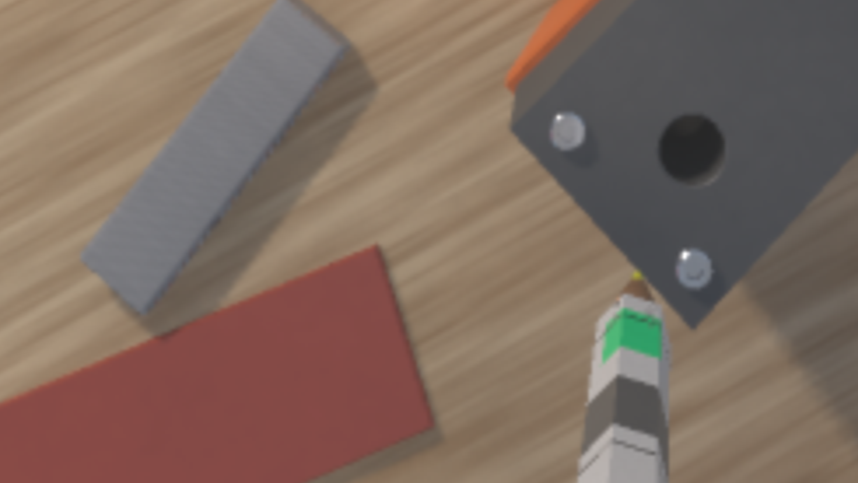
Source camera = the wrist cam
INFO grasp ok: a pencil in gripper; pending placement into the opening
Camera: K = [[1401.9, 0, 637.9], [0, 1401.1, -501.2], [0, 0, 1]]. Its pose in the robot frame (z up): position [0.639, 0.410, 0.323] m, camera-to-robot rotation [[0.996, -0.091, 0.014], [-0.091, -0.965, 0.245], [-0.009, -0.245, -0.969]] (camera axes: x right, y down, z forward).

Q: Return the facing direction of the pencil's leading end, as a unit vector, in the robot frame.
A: [0.03, 0.10, -0.99]
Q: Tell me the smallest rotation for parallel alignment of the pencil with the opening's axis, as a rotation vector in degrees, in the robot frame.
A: [-2, 5, 0]
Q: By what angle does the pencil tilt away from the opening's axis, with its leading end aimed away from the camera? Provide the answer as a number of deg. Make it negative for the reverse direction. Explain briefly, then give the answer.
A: Leading end at [637, 275]
30 mm back along its center line: [629, 396]
If it were straight, that would be at [652, 381]
The difference has a component of 8.5 px farther from the camera
At about 10.89 px/mm, that's 8.5 / 10.89 = 0.8 mm
Its tail end leans asin(0.8 / 30) = 2° that way, so its leading end points closer to the camera
=> -2
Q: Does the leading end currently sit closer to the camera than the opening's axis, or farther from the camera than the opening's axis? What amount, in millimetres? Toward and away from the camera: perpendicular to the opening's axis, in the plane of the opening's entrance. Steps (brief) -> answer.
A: Leading end at [637, 275], opening at [692, 150]
Gap along the axis ≈ 14.6 mm
Pushed straight in, it lands at [632, 235]
Its miss has a component of 66.7 px farther from the camera
Scale that way ≈ 8.07 px/mm
Offset = 66.7 / 8.07 = 8.3 mm
=> Farther, 8.3 mm
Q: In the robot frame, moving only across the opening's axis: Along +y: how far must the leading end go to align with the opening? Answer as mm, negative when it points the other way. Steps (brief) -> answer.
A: Move right ≈ 10.2 mm, along [0.99, 0.14, -0.04]
Move farther from the camera ≈ -8.3 mm, along [0.14, -0.99, -0.07]
y: 10.2 × 0.14 + -8.3 × -0.99 = 9.6 mm
=> 9.6
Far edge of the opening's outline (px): [700, 184]
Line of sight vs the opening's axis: 15 deg
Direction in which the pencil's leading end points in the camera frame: [0.03, 0.14, 0.99]
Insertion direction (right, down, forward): [-0.05, 0.19, 0.98]
